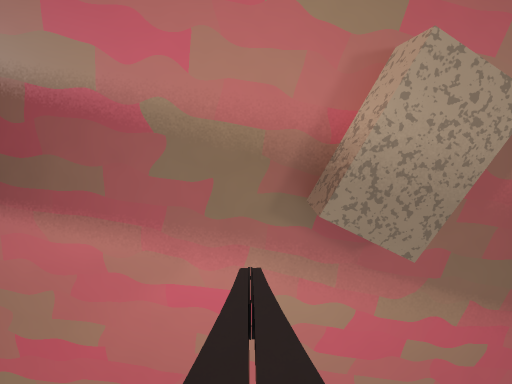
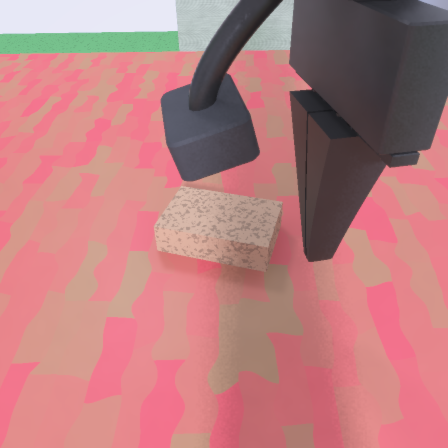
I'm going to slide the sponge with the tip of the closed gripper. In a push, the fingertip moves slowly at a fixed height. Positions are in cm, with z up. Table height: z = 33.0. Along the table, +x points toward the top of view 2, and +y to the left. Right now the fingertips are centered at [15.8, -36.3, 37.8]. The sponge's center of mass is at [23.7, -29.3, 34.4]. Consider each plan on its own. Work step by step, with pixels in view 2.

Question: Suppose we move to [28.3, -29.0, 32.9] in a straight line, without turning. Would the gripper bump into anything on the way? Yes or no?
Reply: Path of the gripper's tip: [317, 257] to [219, 209]
Height above the table: 4.8 cm to -0.1 cm
After 6.1 cm, a finger hits the sponge at [272, 232].
Answer: Yes

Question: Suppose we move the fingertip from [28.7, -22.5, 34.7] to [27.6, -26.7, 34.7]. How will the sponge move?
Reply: Center of mass: [220, 225]
Path: [154, 193] to [194, 199]
Looking along the push, its line passes 3.1 cm left of the center of mass.
Pushing on the left turns it clockwise.
Answer: It slides, and turns clockwise by about 15° (seen from above).
